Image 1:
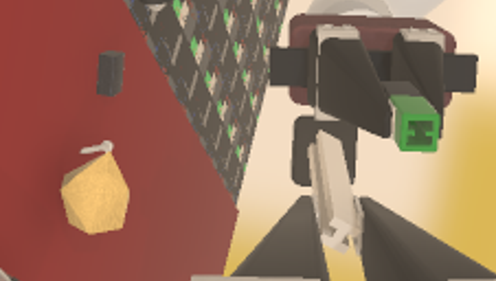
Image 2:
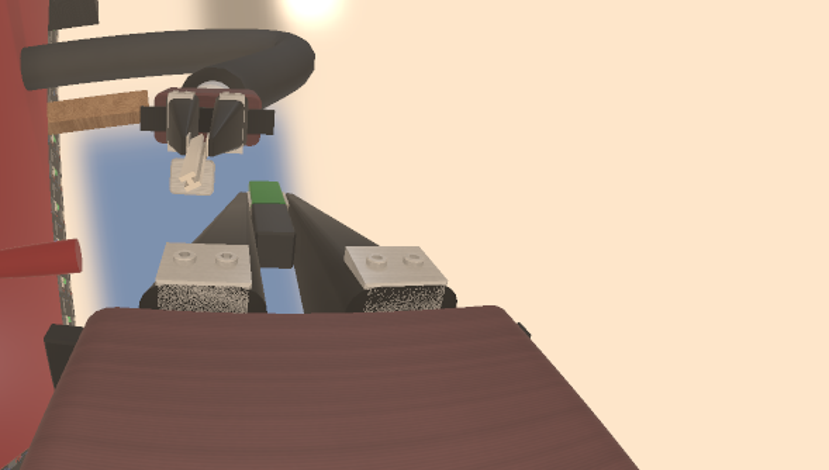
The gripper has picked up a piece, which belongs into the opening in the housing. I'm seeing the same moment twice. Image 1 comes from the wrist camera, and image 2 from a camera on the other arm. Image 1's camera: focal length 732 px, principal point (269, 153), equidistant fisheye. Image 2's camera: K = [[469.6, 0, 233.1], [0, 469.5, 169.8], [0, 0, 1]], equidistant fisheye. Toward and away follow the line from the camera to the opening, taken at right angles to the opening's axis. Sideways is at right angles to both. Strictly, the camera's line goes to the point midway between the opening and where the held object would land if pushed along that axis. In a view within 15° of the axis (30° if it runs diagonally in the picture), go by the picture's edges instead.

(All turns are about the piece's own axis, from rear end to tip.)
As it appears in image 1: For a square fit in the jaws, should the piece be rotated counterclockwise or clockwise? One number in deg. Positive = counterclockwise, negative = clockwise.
28

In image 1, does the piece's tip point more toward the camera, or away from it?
Away

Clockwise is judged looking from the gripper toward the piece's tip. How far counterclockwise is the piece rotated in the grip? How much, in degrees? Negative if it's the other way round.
-28
